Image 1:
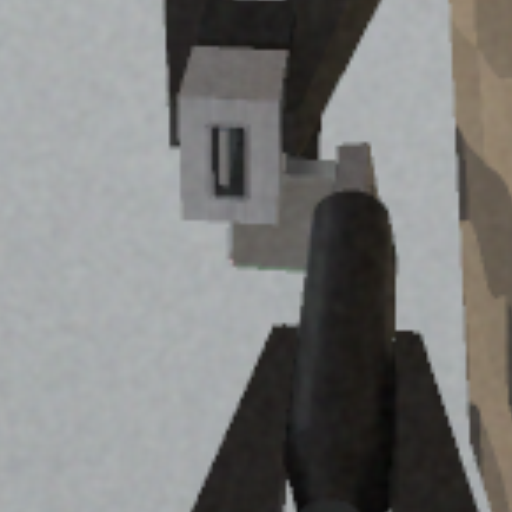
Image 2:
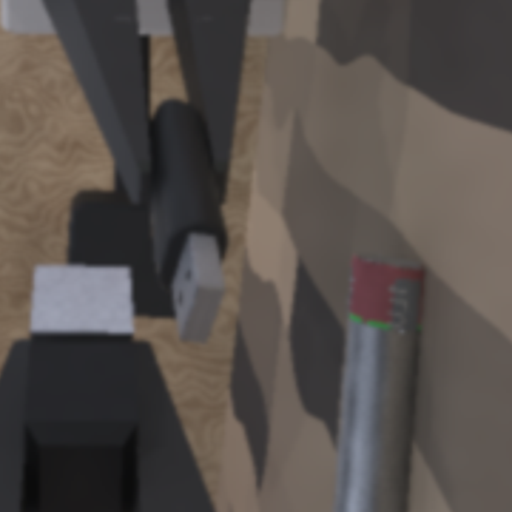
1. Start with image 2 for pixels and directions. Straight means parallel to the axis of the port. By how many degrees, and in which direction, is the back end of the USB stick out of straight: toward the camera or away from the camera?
2°, toward the camera
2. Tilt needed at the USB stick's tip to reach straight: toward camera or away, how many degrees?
Toward, 2°
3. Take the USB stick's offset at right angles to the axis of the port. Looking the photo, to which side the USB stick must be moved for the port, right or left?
Left
